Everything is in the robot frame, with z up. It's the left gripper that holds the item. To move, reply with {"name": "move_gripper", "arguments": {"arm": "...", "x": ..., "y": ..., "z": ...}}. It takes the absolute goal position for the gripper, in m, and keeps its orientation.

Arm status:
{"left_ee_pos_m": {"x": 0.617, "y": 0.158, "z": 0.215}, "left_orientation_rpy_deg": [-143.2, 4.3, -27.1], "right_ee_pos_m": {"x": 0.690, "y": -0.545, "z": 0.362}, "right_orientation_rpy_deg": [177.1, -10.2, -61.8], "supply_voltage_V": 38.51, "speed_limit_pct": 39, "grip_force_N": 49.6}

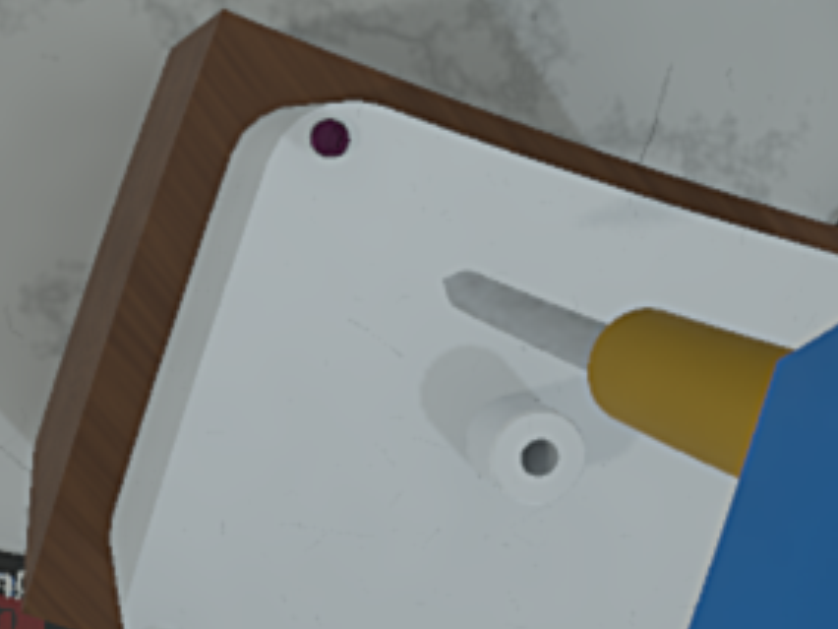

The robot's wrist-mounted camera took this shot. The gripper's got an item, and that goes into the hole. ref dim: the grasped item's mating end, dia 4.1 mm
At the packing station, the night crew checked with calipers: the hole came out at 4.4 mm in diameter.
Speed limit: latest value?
39%
